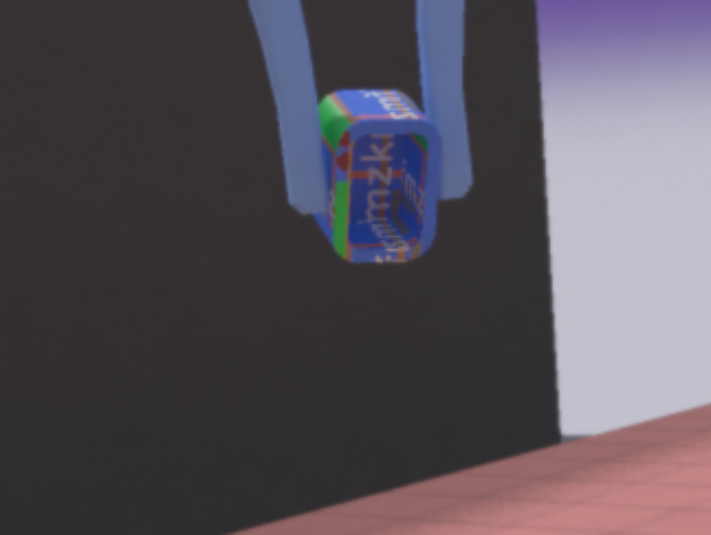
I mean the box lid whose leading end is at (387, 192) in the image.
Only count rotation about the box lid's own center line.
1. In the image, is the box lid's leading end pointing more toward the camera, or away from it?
Toward

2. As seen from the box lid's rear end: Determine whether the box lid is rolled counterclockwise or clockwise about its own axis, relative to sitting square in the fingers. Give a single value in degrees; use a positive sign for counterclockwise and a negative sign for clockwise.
5
